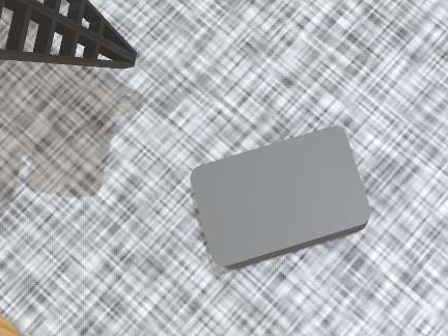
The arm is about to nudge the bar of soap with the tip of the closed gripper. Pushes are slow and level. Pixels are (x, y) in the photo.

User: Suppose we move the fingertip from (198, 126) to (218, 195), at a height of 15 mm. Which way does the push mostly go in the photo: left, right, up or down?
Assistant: down

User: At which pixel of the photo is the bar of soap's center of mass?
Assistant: (282, 199)

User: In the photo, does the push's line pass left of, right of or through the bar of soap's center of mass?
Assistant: Left of it

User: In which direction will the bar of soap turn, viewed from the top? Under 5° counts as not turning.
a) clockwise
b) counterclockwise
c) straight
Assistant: b
